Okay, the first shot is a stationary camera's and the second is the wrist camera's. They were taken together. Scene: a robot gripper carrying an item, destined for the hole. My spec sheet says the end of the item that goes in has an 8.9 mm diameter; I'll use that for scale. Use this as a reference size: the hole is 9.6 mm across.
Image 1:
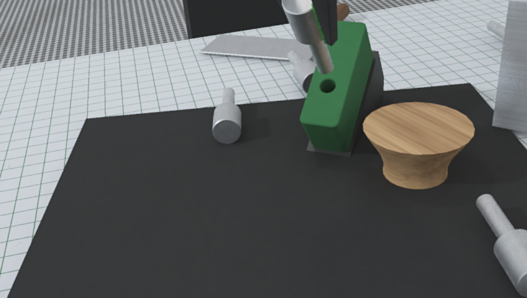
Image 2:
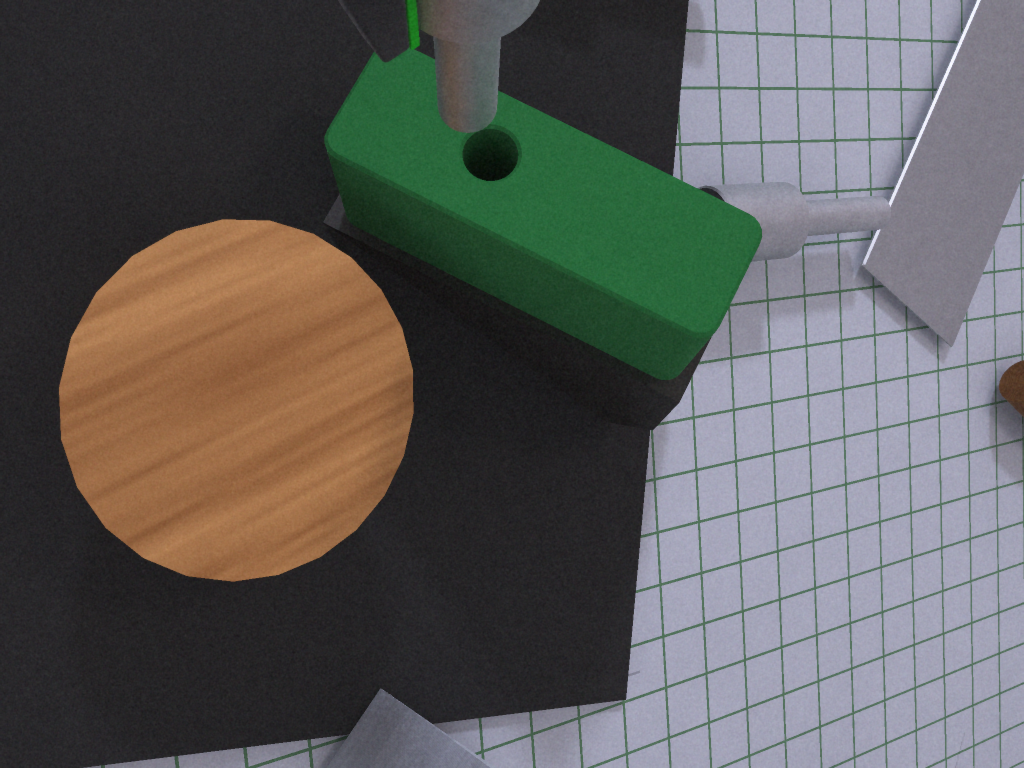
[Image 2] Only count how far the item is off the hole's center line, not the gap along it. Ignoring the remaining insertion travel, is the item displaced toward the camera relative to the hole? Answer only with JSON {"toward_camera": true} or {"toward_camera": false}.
{"toward_camera": true}
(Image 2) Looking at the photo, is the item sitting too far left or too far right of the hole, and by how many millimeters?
Too far left, 4 mm
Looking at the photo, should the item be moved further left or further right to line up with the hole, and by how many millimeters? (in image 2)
Further right, 4 mm
